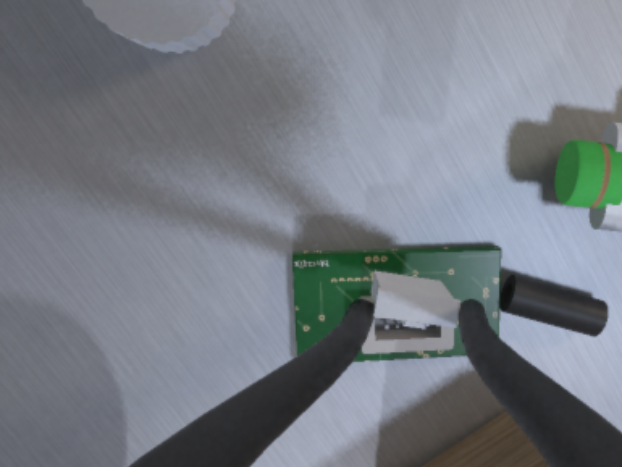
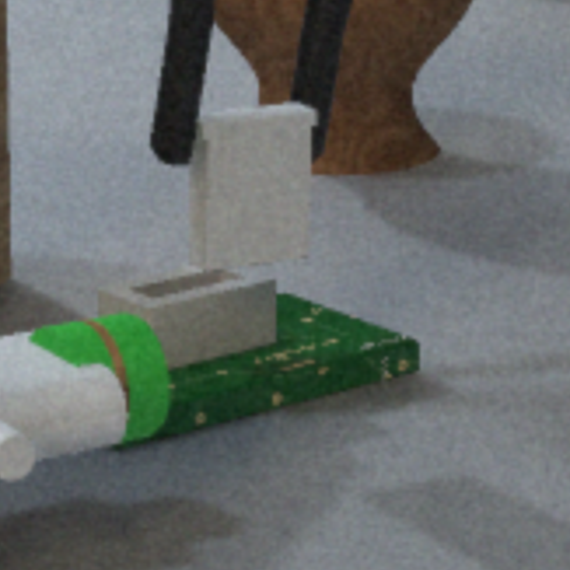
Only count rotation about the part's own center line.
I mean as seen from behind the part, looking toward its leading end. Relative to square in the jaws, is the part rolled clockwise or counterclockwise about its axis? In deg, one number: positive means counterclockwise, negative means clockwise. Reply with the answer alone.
-11
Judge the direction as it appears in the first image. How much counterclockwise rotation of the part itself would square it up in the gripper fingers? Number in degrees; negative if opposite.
11
